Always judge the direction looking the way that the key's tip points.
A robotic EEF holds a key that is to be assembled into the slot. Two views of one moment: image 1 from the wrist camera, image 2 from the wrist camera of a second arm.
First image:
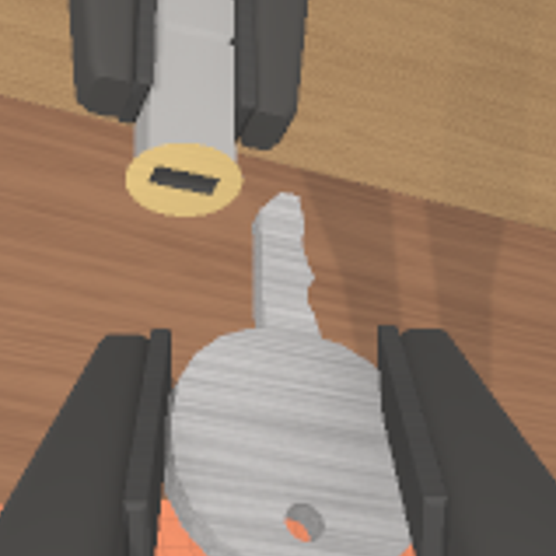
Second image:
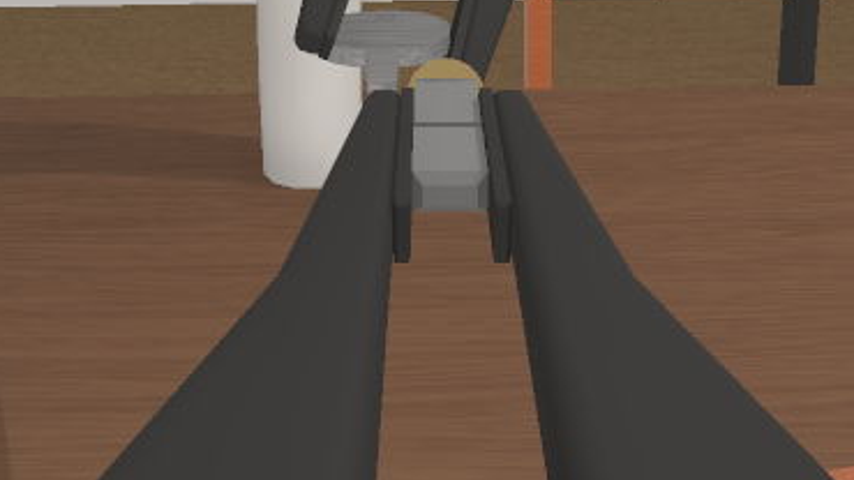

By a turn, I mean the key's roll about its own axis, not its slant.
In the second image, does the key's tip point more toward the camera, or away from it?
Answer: Toward
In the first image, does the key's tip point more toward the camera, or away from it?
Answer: Away
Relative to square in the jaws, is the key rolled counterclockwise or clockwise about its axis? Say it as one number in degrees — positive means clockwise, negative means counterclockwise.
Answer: 20
